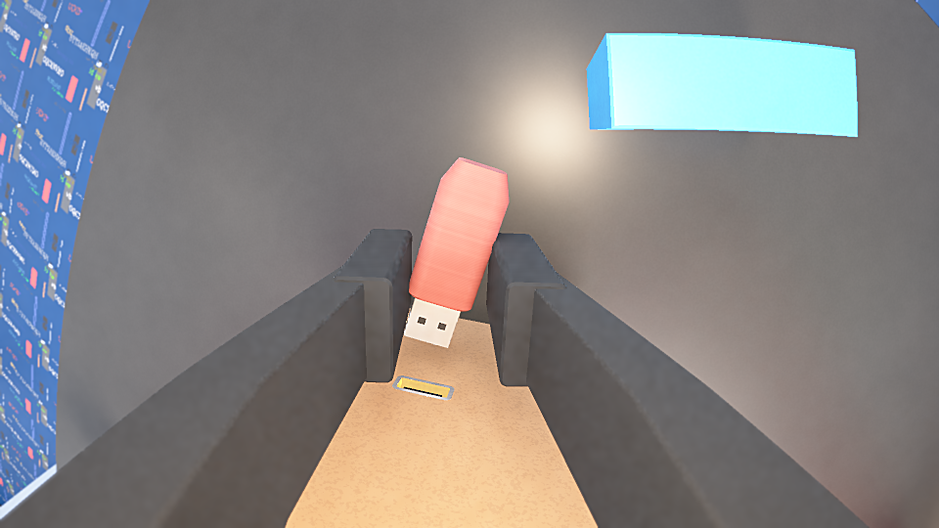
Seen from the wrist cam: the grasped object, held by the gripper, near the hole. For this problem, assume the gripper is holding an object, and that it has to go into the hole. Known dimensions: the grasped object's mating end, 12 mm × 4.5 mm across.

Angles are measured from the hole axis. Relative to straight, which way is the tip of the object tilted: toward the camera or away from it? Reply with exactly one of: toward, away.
away
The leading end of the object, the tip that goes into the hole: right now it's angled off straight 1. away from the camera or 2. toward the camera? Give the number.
1
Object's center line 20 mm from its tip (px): [448, 269]
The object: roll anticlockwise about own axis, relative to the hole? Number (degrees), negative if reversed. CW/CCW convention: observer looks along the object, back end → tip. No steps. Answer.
11
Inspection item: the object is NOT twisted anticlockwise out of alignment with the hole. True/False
False
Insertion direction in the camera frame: [-0.14, 0.95, 0.28]
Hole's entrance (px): [423, 387]
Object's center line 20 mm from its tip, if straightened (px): [435, 265]
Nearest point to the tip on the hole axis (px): [426, 361]
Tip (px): [426, 338]
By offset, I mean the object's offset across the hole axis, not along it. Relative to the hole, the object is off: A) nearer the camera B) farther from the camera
B
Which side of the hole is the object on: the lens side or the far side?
the far side
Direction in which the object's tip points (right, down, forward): [-0.31, 0.90, 0.30]
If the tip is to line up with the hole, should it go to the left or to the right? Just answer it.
Right
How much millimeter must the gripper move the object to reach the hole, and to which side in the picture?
1 mm to the right
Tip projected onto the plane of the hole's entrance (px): [423, 363]
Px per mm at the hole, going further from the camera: 2.1
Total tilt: 10 deg
